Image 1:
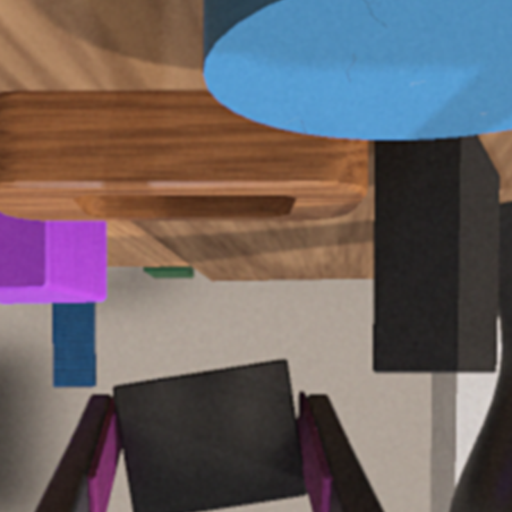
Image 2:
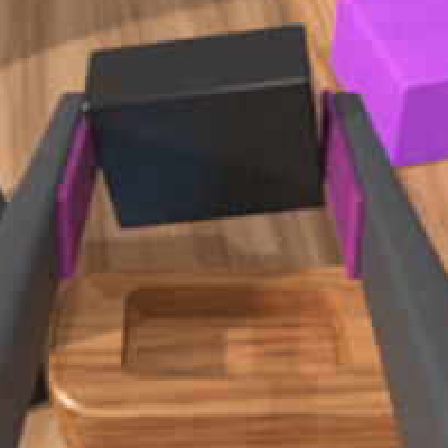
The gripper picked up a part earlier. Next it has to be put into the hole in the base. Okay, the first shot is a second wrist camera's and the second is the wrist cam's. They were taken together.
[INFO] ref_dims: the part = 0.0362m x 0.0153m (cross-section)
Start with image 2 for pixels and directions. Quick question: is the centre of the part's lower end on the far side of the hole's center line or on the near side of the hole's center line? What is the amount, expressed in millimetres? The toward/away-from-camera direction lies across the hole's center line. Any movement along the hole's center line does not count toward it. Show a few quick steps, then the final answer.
Image 2: leading end at x=221, y=189, hole at x=234, y=329
Image 1: leading end at x=199, y=371, hole at x=186, y=206
Let g be the gap along the axis, d the offset away from image 2's camera, and s the offset to the right in image 2
s ≈ -2.9 mm
In image 2 it looks 24.1 mm out along the axis: 0.61 g + 0.79 d + 0.01 s = 24.1
In image 1 it looks 33.8 mm out along the axis: 0.98 g + 0.19 d = 33.8
Solving: g = 33.6 mm, d = 4.6 mm
Answer: 4.6 mm to the far side

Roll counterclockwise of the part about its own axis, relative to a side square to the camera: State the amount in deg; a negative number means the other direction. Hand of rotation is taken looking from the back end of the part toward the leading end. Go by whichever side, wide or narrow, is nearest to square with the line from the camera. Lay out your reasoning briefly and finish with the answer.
Across its leading end, its midline runs from x=124, y=200 to x=321, y=178
Square to the camera, that would run from x=124, y=210 to x=319, y=169
So it's rolled about 8° clockwise
Answer: -8

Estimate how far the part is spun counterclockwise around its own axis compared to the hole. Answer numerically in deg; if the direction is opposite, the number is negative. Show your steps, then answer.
Across its leading end, its midline runs from x=124, y=200 to x=321, y=178
Matched to the hole, that would run from x=124, y=201 to x=321, y=177
So it's rolled about 1° clockwise
Answer: -1

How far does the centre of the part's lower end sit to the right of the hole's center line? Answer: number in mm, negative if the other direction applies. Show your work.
Leading end at x=221, y=189, hole at x=234, y=329
Gap along the axis ≈ 33.6 mm
Pushed straight in, it lands at x=220, y=310
Its miss has a component of 14.6 px left
Scale that way ≈ 5.09 px/mm
Offset = 14.6 / 5.09 = 2.9 mm
Answer: -2.9

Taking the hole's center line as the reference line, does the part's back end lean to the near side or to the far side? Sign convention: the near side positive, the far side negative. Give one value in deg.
-1

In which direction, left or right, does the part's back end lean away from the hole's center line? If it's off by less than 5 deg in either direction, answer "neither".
left

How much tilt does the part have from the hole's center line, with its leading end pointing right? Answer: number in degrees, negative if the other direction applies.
9
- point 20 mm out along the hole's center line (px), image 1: x=186, y=305
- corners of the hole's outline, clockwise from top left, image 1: x=69, y=195, x=298, y=194, x=288, y=217, x=88, y=217
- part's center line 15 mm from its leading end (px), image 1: x=210, y=441
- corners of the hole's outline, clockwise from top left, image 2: x=125, y=284, x=340, y=283, x=353, y=377, x=119, y=379
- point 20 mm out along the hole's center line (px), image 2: x=236, y=260
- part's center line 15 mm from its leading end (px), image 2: x=208, y=126
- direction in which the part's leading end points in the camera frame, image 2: [0.16, 0.76, 0.63]
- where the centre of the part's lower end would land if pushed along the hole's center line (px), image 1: x=199, y=211

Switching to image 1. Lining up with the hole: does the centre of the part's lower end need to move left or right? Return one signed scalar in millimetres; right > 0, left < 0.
-2.8
